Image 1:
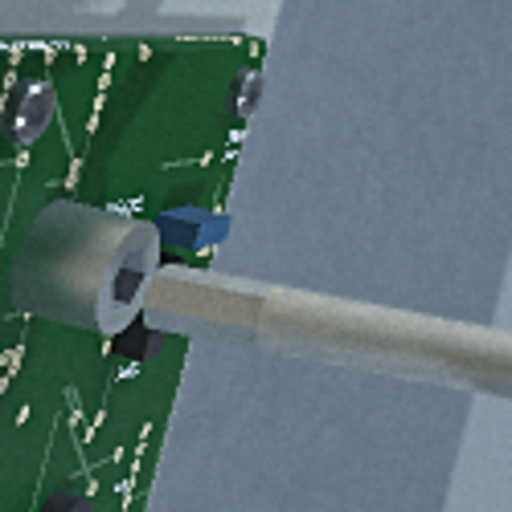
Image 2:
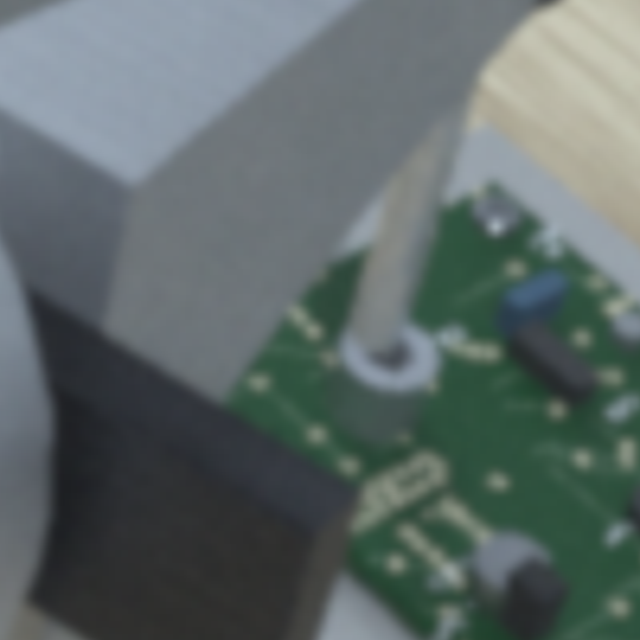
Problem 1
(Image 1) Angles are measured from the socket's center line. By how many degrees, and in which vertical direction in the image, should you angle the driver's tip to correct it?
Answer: 3° up
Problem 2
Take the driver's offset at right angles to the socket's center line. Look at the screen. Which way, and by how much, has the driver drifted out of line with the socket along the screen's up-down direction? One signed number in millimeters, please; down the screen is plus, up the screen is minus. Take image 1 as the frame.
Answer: +1 mm
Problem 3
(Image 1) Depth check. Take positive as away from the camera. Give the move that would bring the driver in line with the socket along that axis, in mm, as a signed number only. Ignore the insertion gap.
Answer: +3
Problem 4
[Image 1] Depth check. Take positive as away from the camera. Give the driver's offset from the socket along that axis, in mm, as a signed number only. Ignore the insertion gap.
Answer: -3
